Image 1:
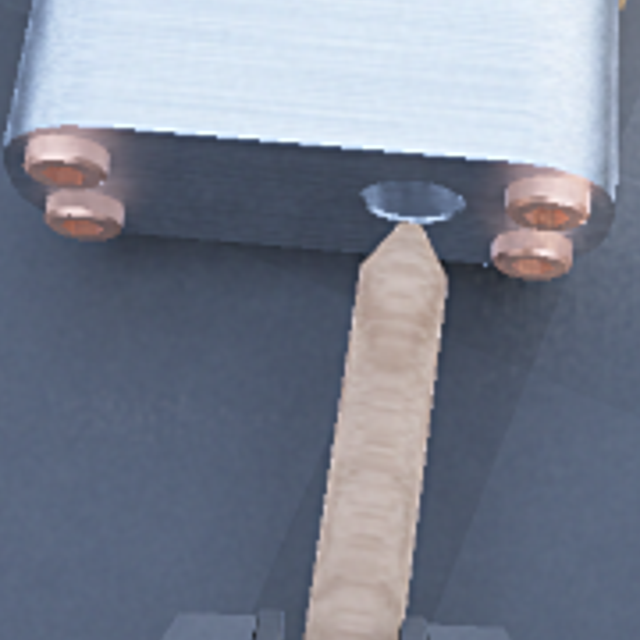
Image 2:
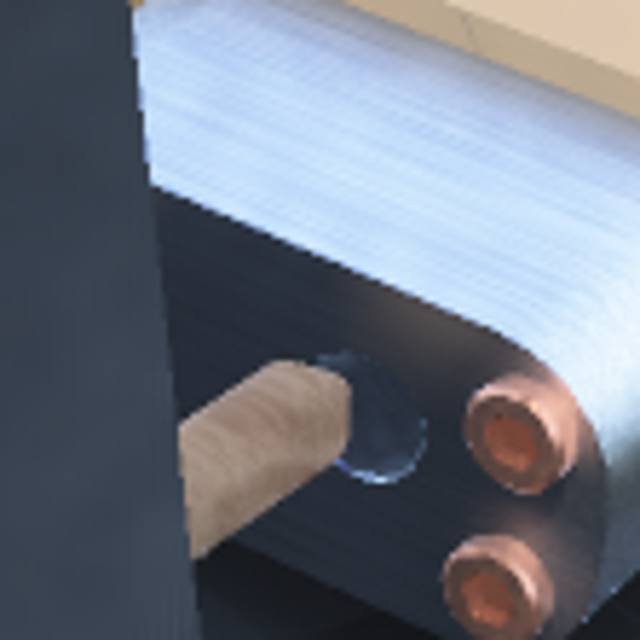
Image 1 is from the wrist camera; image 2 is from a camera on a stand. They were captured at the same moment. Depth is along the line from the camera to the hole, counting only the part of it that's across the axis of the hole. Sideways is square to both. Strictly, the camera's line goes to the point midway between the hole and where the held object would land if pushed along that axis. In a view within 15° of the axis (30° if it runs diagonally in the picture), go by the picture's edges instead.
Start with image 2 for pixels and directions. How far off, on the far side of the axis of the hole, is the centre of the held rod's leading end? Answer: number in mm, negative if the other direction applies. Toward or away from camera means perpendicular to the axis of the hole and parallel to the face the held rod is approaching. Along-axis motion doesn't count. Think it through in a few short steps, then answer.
Image 2: tip at (337, 388), hole at (361, 416)
Image 1: tip at (410, 226), hole at (411, 201)
Let g be the gap along the axis, d the offset away from image 2's camera, and s the offset downward in image 2
s ≈ -2.0 mm
In image 2 it looks 0.1 mm out along the axis: 0.65 g + 0.76 d = 0.1
In image 1 it looks 1.8 mm out along the axis: 0.92 g + 0.32 d + 0.23 s = 1.8
Solving: g = 3.4 mm, d = -2.8 mm
Answer: -2.8
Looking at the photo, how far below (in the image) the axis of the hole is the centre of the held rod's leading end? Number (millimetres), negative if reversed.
-2.0
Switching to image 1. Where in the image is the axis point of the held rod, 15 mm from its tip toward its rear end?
(382, 424)
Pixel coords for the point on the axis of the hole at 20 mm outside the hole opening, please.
(391, 460)
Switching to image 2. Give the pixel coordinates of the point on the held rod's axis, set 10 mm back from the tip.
(236, 457)
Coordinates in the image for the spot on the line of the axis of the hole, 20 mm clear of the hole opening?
(176, 566)
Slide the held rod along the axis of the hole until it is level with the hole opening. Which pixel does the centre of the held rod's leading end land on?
(368, 363)
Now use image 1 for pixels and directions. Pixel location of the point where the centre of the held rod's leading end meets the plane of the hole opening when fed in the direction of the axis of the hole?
(413, 183)
